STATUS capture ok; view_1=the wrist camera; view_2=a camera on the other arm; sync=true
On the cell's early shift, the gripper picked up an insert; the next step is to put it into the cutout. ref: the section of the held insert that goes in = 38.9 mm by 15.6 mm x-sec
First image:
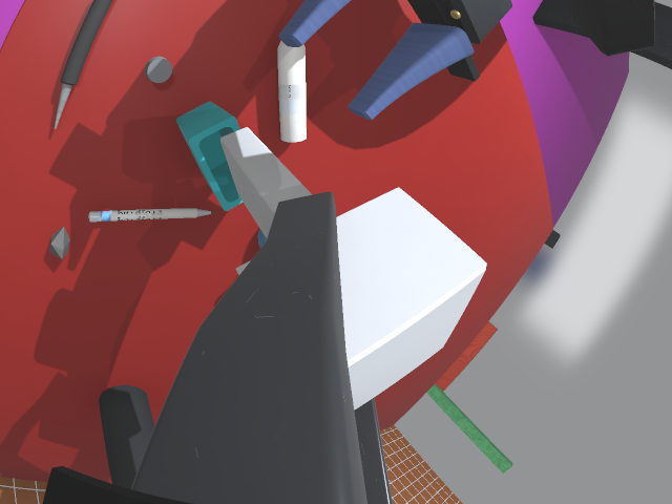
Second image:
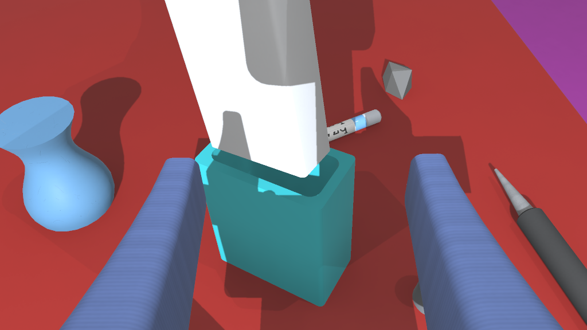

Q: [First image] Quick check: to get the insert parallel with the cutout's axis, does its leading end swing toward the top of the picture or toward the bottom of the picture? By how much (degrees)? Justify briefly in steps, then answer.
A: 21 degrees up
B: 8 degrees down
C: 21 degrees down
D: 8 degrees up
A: Leading end at (243, 163)
50 mm back along its center line: (282, 215)
If it were straight, that would be at (281, 202)
The difference has a component of 14.0 px toward the bottom of the picture
At about 2.08 px/mm, that's 14.0 / 2.08 = 6.7 mm
Its rear end leans asin(6.7 / 50) = 8° that way, so its leading end points toward the top of the picture
Answer: B

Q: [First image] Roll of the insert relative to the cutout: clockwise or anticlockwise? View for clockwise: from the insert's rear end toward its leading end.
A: clockwise

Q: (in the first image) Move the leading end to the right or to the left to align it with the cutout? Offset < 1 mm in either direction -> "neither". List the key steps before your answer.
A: Leading end at (243, 163), cutout at (228, 166)
Gap along the axis ≈ 12.0 mm
Pushed straight in, it lands at (236, 156)
Its miss has a component of 9.3 px to the right
Scale that way ≈ 1.73 px/mm
Offset = 9.3 / 1.73 = 5.4 mm
Answer: left

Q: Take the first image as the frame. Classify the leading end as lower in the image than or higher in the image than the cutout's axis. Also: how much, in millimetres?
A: higher, 4.3 mm
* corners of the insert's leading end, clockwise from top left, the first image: (219, 138), (248, 126), (263, 185), (239, 196)
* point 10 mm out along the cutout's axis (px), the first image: (233, 172)
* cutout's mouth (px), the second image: (274, 158)
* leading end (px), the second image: (268, 147)
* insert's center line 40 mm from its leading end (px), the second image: (242, 34)
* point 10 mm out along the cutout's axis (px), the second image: (271, 137)
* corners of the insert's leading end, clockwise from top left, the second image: (209, 146), (238, 121), (331, 148), (304, 178)
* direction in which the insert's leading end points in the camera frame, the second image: [0.15, 0.76, 0.63]
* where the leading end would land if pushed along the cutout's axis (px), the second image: (271, 172)
